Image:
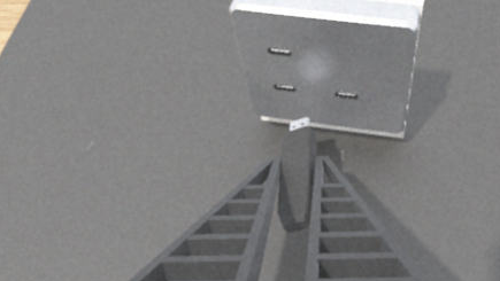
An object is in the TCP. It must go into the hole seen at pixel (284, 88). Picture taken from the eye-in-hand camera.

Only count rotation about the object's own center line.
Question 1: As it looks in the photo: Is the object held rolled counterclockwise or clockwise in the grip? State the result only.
counterclockwise
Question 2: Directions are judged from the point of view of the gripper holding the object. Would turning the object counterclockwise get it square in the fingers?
no
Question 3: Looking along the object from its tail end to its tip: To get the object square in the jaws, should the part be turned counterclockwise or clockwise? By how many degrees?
clockwise, 23°
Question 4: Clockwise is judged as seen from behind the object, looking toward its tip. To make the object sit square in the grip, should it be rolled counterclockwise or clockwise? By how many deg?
clockwise, 23°
